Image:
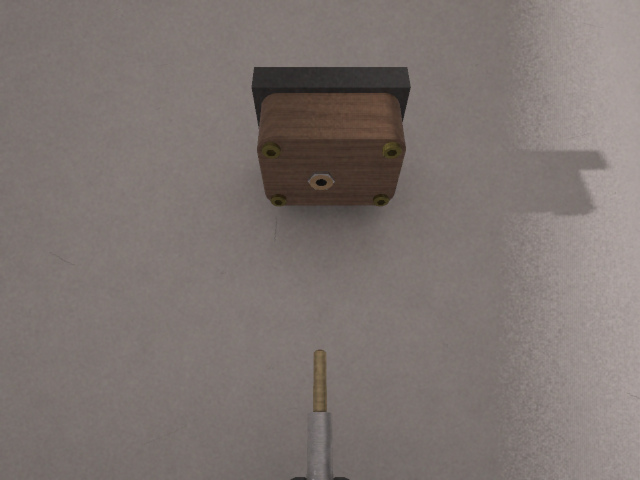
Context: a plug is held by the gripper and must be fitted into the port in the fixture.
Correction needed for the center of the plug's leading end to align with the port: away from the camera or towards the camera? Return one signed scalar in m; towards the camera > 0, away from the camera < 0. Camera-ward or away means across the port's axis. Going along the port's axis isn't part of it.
0.0000

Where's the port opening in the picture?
(321, 182)

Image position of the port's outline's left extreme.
(315, 182)

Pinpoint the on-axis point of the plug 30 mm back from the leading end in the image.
(319, 461)

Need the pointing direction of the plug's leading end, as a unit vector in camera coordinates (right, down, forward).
[0.00, -0.86, 0.51]

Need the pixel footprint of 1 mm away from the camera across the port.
1.6

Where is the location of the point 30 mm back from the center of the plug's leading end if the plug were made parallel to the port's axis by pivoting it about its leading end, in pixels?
(319, 461)

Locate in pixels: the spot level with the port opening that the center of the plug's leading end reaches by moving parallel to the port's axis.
(319, 182)
